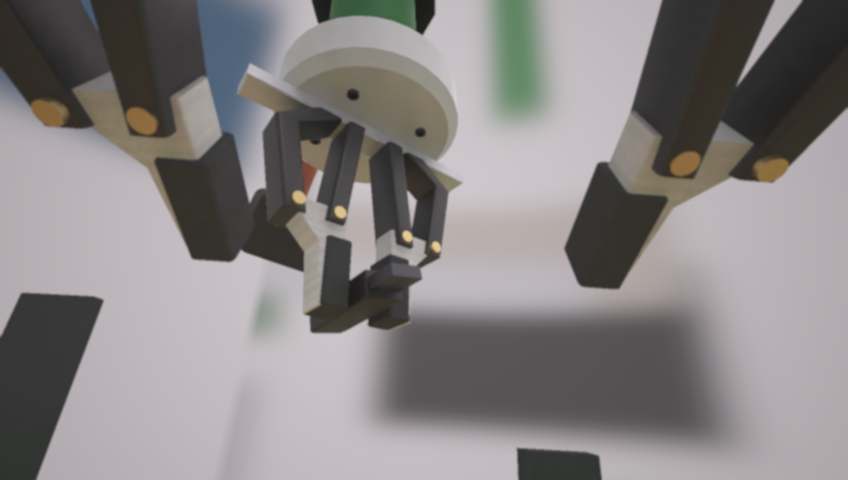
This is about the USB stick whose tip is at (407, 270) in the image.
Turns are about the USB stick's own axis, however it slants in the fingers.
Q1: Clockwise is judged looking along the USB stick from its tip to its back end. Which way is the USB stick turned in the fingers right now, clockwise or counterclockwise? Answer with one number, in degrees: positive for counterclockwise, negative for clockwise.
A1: 9
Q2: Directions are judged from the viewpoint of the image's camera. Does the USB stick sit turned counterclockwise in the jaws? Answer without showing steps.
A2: Yes
